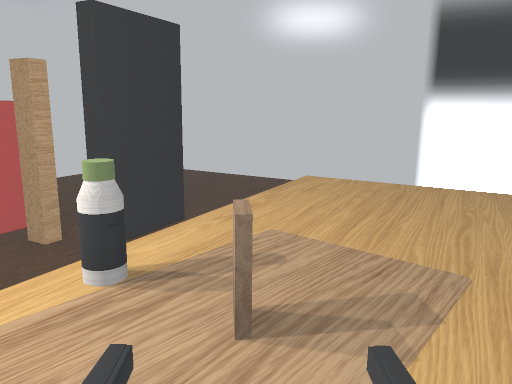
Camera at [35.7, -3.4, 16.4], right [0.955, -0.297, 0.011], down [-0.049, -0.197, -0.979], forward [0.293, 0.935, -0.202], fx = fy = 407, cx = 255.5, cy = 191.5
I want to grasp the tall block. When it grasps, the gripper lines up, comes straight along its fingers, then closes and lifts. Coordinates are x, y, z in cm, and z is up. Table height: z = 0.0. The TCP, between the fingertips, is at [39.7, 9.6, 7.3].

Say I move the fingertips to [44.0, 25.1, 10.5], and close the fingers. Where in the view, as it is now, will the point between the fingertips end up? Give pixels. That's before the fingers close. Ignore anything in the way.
[247, 188]

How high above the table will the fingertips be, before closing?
10.5 cm

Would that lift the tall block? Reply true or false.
false
